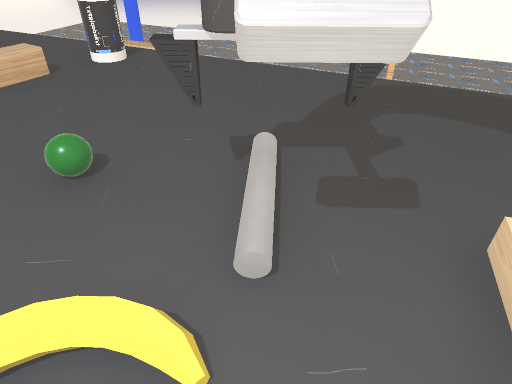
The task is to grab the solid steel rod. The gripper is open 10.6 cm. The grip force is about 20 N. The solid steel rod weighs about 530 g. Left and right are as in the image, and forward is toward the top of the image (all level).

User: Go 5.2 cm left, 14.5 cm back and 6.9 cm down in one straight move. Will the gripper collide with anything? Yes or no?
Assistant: Yes
